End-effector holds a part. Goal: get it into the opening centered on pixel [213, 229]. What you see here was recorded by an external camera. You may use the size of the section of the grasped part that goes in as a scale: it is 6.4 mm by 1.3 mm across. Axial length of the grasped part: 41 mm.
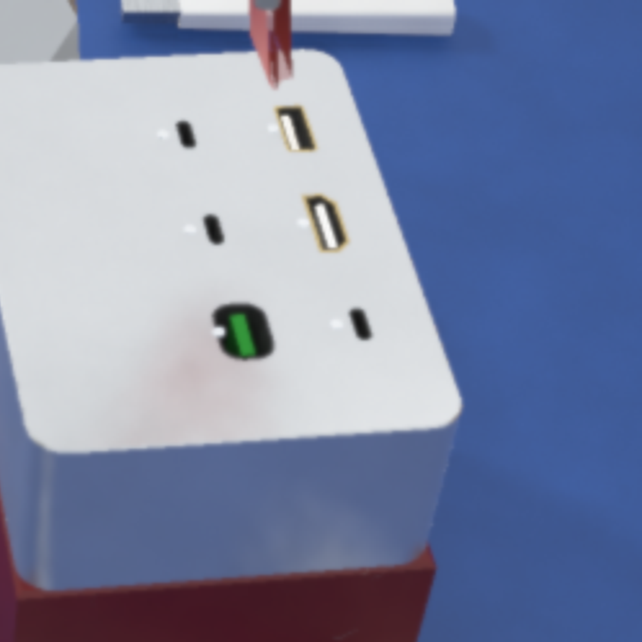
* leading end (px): (271, 79)
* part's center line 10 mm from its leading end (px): (270, 34)
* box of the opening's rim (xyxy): [204, 215, 222, 243]
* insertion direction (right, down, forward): [-0.04, 0.63, 0.78]
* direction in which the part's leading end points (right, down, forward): [0.11, 0.56, 0.82]
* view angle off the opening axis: 50 degrees
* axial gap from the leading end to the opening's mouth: 26.8 mm
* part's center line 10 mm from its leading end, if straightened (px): (279, 30)
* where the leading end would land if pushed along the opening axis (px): (251, 203)

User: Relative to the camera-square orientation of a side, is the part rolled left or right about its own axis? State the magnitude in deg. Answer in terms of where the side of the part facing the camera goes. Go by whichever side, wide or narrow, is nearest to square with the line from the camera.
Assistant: 14 degrees right

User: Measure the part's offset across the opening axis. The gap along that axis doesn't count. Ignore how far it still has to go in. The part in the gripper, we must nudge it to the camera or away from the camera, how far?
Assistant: To the camera, 8.4 mm.

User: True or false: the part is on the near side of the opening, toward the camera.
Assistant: False

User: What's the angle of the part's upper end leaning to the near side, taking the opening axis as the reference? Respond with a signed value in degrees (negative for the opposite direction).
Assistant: 6

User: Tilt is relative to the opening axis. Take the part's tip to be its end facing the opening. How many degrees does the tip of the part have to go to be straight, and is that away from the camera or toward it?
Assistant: 6°, toward the camera
